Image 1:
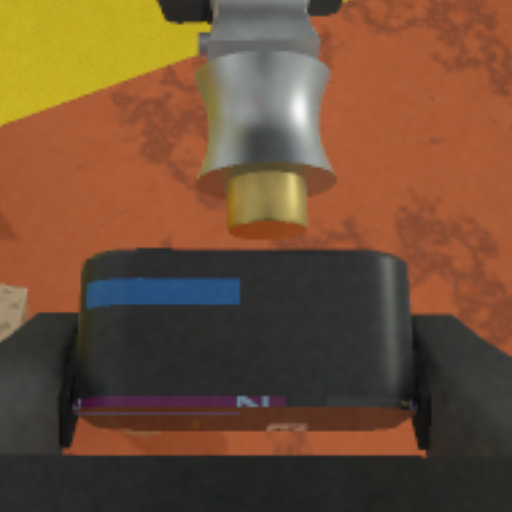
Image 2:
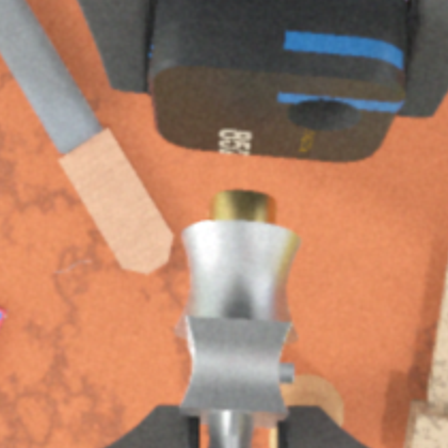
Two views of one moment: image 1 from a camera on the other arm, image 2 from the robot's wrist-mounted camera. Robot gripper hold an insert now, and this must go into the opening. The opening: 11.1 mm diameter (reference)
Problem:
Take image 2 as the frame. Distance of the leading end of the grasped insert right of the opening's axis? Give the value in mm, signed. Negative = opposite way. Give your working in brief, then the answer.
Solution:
Leading end at (243, 200), opening at (323, 115)
Gap along the axis ≈ 8.7 mm
Pushed straight in, it lands at (247, 149)
Its miss has a component of 73.0 px left
Scale that way ≈ 6.5 px/mm
Offset = 73.0 / 6.5 = 11.2 mm
=> -11.2
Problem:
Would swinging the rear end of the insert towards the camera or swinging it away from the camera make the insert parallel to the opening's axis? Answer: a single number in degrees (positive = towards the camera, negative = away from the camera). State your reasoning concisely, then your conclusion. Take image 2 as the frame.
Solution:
If it were straight, the insert would be seen about 71° from end-on
It's seen about 71° from end-on
Its rear end leans 71 - 71 = 0°
=> 0
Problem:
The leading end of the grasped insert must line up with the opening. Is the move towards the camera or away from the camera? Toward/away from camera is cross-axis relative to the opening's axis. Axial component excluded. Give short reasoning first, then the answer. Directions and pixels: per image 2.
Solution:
Image 2: leading end at (243, 200), opening at (323, 115)
Image 1: leading end at (267, 230), opening at (180, 272)
Let g be the gap along the axis, d the offset away from image 2's camera, and s the offset to the right in image 2
s ≈ -11.2 mm
In image 2 it looks 14.0 mm out along the axis: 0.91 g + 0.42 d + 0.02 s = 14.0
In image 1 it looks 5.5 mm out along the axis: 0.98 g - 0.21 d = 5.5
Solving: g = 8.8 mm, d = 14.8 mm
=> towards
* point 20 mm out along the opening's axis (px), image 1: (184, 109)
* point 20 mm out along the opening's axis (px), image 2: (316, 247)
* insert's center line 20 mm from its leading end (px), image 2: (236, 324)
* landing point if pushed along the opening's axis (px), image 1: (268, 298)
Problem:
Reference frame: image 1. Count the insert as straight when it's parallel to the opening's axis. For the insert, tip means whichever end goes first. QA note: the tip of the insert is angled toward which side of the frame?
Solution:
Right
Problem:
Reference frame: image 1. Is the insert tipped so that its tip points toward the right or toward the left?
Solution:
Its tip points toward the right.
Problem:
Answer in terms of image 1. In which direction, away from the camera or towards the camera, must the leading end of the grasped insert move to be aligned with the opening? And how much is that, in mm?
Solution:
15.3 mm towards
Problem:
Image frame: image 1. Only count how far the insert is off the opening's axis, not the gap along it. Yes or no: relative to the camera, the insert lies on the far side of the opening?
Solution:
Yes
